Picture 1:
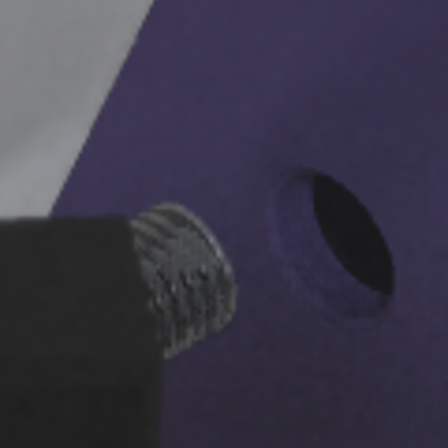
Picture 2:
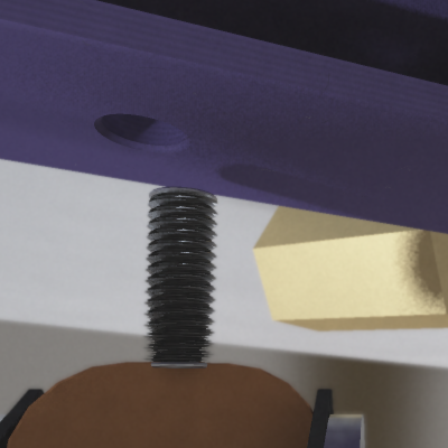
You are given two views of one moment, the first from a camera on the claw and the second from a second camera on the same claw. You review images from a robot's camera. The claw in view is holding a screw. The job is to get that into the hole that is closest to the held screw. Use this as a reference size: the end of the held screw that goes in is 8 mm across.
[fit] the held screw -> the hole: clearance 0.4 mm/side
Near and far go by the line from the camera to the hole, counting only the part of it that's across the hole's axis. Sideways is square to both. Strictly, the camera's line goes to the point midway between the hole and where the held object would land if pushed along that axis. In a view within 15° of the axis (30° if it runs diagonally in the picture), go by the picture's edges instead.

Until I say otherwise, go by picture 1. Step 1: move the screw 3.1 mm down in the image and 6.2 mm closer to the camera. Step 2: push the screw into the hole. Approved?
No. Tilt the screw's tail end 5° closer to the camera, pivoting on its tip. Then make that move, and guide it straight in.
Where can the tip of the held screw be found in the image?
x=194, y=262
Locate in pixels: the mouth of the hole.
x=327, y=249
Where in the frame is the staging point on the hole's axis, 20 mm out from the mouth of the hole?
x=94, y=389
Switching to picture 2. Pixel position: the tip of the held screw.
x=183, y=195
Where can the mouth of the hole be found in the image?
x=143, y=134
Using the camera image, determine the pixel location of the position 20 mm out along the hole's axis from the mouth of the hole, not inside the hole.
x=120, y=315
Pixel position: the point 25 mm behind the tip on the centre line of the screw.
x=177, y=410
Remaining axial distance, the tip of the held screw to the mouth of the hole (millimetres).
4.6 mm
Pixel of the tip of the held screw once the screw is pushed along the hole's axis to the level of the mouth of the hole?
x=187, y=158
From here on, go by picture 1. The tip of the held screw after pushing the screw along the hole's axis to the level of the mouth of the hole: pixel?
x=243, y=233
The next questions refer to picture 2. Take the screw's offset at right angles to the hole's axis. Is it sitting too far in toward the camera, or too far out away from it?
Too far out away from it
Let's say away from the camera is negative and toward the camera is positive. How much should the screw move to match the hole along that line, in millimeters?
+4.7 mm
